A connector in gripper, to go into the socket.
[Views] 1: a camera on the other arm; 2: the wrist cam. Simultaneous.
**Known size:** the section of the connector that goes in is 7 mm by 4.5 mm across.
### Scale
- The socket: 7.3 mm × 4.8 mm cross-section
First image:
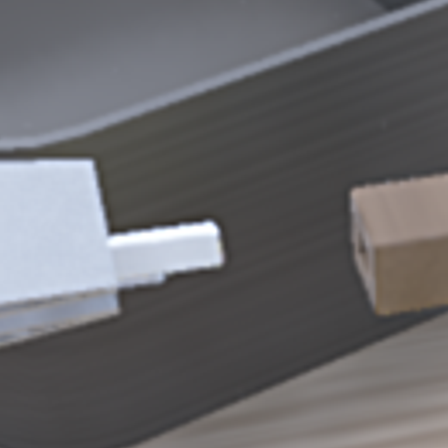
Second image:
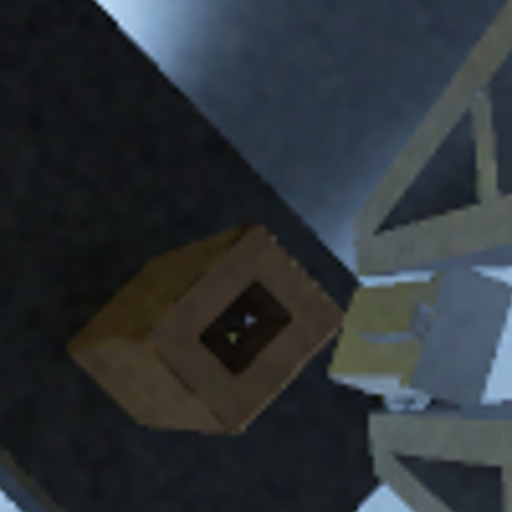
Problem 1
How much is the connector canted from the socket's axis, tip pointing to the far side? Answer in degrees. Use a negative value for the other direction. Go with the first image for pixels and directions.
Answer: 0
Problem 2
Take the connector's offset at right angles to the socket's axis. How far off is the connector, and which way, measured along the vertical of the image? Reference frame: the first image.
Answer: 4 mm toward the top
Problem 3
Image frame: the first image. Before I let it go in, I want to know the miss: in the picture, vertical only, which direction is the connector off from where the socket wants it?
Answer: Up
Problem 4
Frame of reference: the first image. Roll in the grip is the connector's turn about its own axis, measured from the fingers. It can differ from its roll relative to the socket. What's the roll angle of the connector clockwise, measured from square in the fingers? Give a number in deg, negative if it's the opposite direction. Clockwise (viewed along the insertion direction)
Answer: 23
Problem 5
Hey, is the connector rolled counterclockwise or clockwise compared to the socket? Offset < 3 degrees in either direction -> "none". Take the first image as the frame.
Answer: Counterclockwise
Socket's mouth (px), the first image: (363,252)
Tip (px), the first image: (217,243)
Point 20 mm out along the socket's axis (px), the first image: (220,275)
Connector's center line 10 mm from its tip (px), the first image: (143,253)
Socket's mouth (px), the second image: (246,327)
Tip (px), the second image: (368,341)
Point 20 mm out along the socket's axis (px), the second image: (318,317)
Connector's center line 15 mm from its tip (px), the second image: (447,337)
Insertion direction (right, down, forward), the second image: [-0.32, 0.07, 0.94]
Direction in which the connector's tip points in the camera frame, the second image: [-0.34, 0.06, 0.94]
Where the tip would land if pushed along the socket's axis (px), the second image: (291,348)
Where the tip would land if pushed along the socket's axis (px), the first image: (359,221)
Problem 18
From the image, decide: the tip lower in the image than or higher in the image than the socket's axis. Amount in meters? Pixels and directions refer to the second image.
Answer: Lower, 0.002 m
